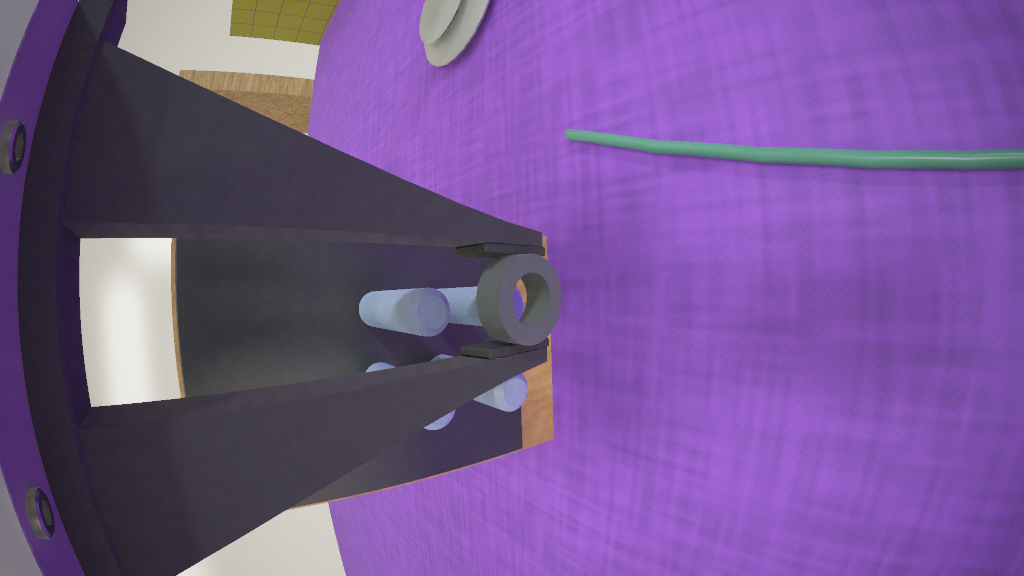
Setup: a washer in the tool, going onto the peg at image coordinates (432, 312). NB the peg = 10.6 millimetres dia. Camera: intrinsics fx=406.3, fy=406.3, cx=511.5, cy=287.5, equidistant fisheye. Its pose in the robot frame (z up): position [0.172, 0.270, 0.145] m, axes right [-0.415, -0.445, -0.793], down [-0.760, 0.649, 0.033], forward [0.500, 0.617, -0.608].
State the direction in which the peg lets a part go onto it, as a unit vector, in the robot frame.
[0.63, 0.78, 0.00]

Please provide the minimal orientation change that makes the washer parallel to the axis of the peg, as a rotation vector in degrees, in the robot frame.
[-6, 4, 3]

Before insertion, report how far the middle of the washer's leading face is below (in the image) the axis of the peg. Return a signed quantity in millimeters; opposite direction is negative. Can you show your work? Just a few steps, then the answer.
Leading end at (508, 298), peg at (432, 312)
Gap along the axis ≈ 8.4 mm
Pushed straight on, it lands at (486, 298)
Its miss has a component of 14.5 px toward the top of the picture
Scale that way ≈ 4.54 px/mm
Offset = 14.5 / 4.54 = 3.2 mm
Final answer: -3.2

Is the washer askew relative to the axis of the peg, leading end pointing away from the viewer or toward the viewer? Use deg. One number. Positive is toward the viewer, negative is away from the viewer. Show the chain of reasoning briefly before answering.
If it were straight, the washer would be seen about 37° from end-on
It's seen about 44° from end-on
Its back end leans 44 - 37 = 7° away from the viewer, so its leading end points toward the viewer
Final answer: 7

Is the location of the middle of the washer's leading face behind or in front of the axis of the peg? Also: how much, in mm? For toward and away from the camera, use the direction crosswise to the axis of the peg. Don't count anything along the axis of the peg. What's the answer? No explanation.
Behind, 13.9 mm

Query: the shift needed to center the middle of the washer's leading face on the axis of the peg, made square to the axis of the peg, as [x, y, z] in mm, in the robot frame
[-1.7, 1.4, 14.1]
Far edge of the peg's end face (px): (447, 312)
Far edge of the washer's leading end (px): (537, 299)
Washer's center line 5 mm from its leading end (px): (525, 299)
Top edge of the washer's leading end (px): (510, 255)
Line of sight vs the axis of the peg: 26°
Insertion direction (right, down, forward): [-0.61, 0.03, 0.79]
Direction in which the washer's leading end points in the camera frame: [-0.70, -0.02, 0.71]
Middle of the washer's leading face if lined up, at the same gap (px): (451, 313)
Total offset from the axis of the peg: 14.3 mm
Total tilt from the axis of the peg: 8°
